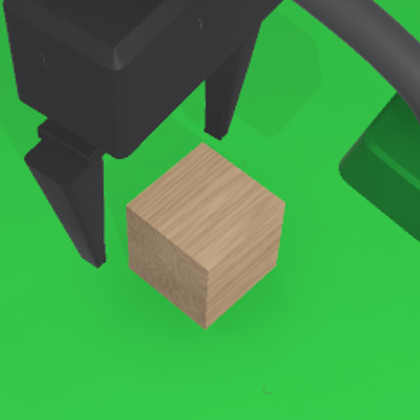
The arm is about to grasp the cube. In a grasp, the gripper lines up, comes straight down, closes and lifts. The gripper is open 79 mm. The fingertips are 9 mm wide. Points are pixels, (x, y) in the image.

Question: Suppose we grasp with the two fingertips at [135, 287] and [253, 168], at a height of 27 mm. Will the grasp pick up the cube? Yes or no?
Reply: Yes
